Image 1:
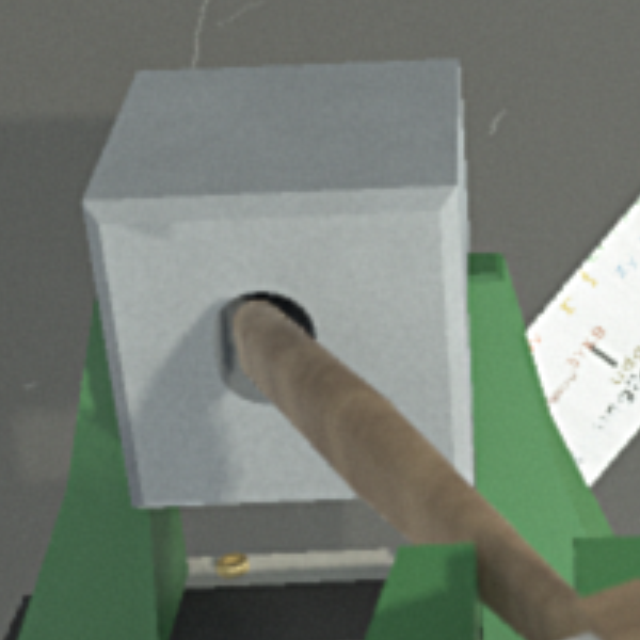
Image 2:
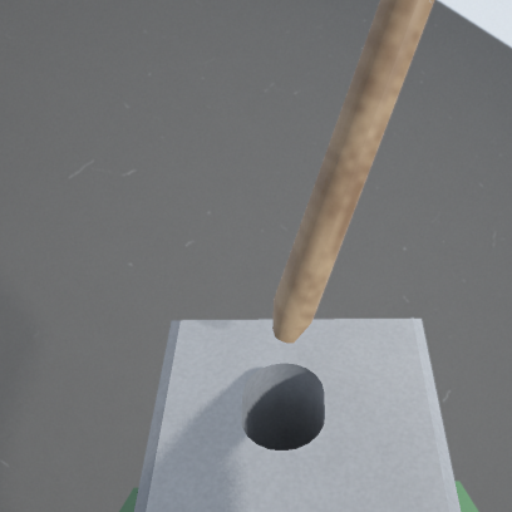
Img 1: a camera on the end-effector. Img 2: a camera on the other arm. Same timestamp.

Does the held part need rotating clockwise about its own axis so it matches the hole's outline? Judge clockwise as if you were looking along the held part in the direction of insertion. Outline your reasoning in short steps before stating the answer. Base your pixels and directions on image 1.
Across its leading end, its midline runs from [239, 338] to [266, 330]
Matched to the hole, that would run from [239, 336] to [267, 331]
So it's rolled about 5° anticlockwise
Final answer: yes
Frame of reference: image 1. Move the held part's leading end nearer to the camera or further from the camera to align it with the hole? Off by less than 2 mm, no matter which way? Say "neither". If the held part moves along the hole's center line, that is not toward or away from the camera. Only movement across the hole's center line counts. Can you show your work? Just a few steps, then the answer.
Image 1: leading end at [253, 334], hole at [265, 349]
Image 2: leading end at [283, 334], hole at [283, 404]
Let g be the gap along the axis, d the offset away from image 1's camera, and s the offset to the right in image 1
s ≈ -1.7 mm
In image 1 it looks -1.4 mm out along the axis: 0.58 g + 0.81 d + 0.01 s = -1.4
In image 2 it looks 10.2 mm out along the axis: 0.62 g - 0.75 d - 0.23 s = 10.2
Solving: g = 7.4 mm, d = -7.0 mm
Final answer: further
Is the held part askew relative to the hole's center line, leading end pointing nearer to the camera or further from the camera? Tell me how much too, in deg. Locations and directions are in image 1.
27 deg further
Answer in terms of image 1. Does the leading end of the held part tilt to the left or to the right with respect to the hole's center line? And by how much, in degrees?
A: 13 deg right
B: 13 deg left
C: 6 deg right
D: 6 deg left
B
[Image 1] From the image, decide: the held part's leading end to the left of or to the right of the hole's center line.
left
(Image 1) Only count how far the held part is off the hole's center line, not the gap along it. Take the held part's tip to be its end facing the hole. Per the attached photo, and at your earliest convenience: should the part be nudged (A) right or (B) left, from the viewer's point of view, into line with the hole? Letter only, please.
A
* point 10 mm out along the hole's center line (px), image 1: [255, 400]
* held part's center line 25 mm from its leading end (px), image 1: [302, 380]
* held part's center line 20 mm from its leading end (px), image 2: [330, 208]
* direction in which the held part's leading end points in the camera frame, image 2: [-0.34, 0.89, 0.31]
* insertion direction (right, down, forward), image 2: [-0.02, 0.74, 0.67]
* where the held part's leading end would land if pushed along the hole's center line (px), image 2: [284, 367]
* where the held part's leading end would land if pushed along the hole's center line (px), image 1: [260, 298]
